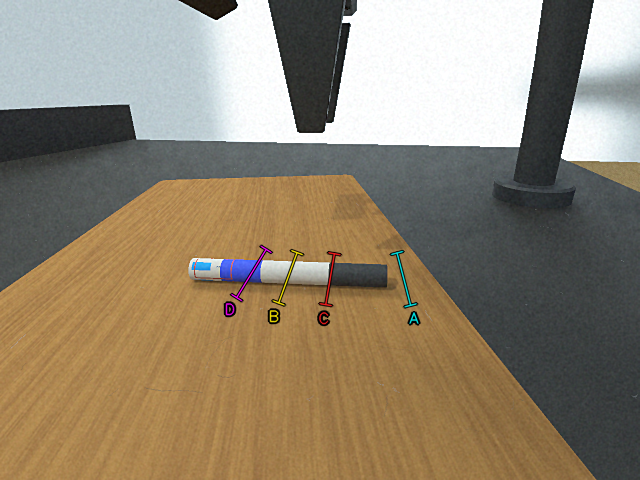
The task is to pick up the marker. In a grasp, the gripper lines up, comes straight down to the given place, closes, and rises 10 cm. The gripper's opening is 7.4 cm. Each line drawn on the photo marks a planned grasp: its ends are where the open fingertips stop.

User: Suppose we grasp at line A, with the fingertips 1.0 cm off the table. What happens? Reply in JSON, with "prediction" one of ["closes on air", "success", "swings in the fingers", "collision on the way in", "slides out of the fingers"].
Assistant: {"prediction": "closes on air"}
